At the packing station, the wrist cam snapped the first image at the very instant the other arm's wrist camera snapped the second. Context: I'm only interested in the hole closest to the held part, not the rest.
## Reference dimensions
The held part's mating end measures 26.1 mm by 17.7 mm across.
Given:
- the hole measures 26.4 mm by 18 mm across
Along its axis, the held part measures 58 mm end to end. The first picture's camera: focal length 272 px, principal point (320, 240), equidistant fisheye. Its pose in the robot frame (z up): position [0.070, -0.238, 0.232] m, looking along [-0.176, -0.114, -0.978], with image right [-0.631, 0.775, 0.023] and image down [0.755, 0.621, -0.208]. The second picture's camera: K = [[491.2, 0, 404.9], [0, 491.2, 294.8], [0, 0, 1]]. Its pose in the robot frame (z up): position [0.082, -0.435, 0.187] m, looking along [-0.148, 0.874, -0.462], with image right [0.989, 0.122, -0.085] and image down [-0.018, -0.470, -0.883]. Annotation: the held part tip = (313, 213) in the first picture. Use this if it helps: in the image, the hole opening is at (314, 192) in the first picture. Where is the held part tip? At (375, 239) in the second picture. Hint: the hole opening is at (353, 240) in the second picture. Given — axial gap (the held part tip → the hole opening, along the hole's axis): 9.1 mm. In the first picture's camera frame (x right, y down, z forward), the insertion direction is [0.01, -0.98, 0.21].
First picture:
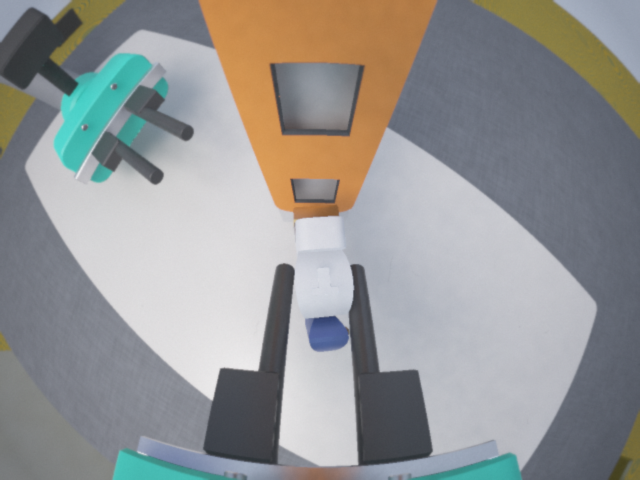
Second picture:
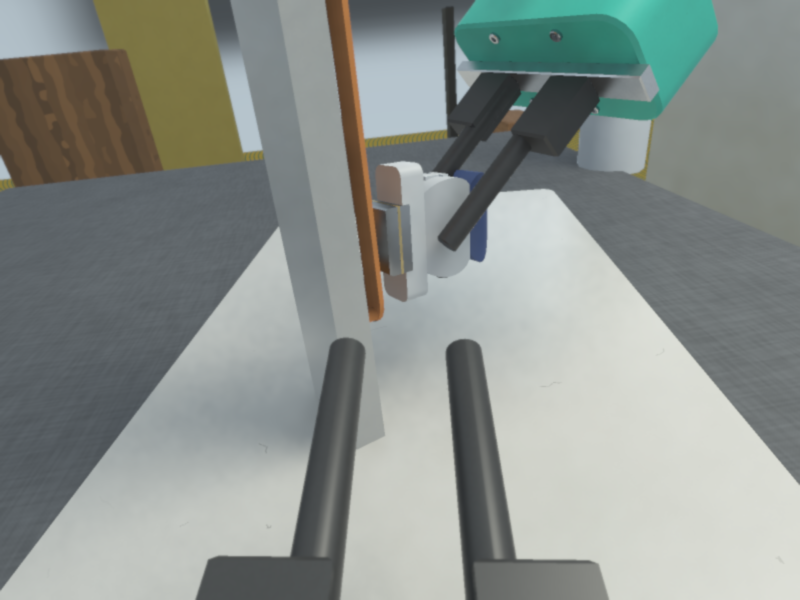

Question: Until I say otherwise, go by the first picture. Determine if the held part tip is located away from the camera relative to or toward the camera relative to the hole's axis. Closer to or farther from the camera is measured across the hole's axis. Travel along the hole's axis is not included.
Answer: Away
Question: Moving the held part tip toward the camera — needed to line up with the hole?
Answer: Yes
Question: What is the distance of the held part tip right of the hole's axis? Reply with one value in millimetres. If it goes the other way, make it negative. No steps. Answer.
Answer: -1
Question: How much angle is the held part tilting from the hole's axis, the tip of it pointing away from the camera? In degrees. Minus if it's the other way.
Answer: -4.7
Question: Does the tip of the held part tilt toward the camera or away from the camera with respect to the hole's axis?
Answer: Toward
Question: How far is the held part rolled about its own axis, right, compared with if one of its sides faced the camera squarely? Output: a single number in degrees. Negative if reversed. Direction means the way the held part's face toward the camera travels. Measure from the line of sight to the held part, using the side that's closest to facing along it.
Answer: 5.0
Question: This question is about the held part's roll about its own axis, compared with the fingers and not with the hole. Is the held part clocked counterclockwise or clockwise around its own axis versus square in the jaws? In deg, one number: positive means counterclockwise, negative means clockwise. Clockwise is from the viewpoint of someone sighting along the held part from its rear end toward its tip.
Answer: -5.3
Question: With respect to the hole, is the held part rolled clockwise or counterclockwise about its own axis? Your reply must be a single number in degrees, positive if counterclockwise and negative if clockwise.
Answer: -3.8
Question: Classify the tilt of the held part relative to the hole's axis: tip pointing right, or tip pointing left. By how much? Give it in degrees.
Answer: Left, 5.7°
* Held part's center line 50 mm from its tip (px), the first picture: (323, 328)
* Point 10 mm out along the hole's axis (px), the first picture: (314, 213)
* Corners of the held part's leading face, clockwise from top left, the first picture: (293, 207), (336, 204), (328, 217), (294, 220)
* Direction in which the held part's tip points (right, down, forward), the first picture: [-0.09, -0.99, 0.12]
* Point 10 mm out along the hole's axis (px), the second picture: (376, 234)
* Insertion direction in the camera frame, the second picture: [-0.85, 0.31, -0.43]
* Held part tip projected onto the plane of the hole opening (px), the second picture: (354, 245)
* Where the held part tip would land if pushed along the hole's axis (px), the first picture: (313, 193)
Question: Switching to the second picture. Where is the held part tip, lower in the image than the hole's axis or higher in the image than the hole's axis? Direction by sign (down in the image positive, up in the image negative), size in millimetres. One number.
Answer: 2
